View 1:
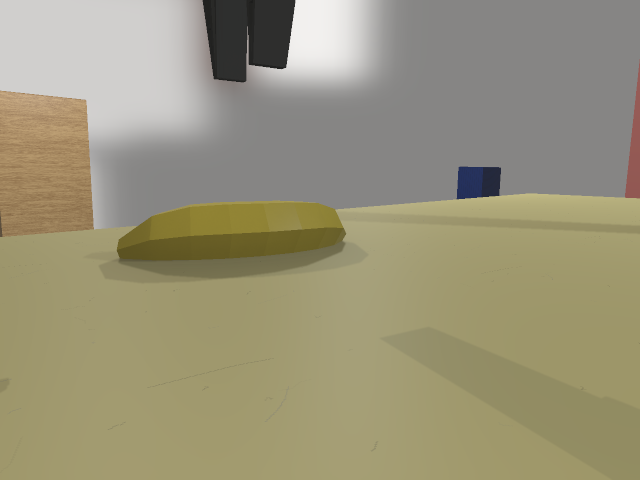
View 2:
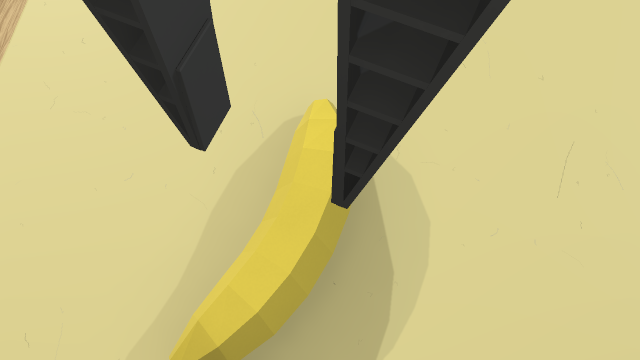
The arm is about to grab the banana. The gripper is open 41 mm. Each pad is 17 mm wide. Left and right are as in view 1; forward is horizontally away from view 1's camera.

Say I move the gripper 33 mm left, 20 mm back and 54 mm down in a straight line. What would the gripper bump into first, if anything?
Nothing
